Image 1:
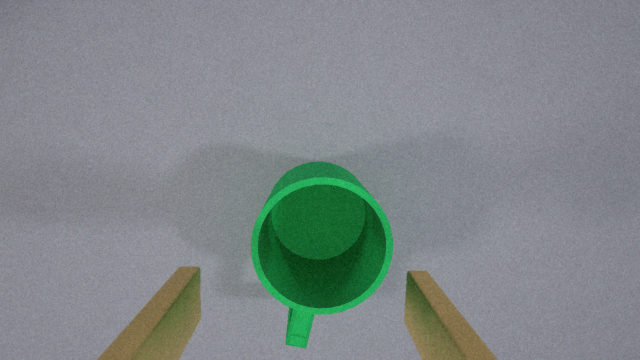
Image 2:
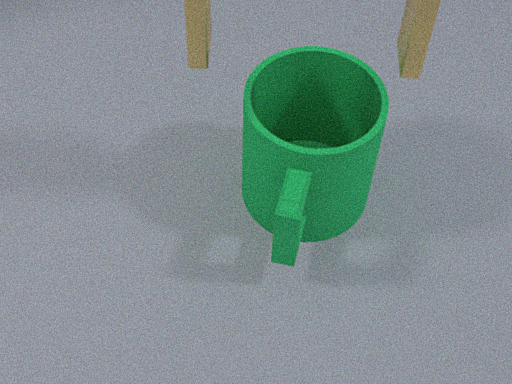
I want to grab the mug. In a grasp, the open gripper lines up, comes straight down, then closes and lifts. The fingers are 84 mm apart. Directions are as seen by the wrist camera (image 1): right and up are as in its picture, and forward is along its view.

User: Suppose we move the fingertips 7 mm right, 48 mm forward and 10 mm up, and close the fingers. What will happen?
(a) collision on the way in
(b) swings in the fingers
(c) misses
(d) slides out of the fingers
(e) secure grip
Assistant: e
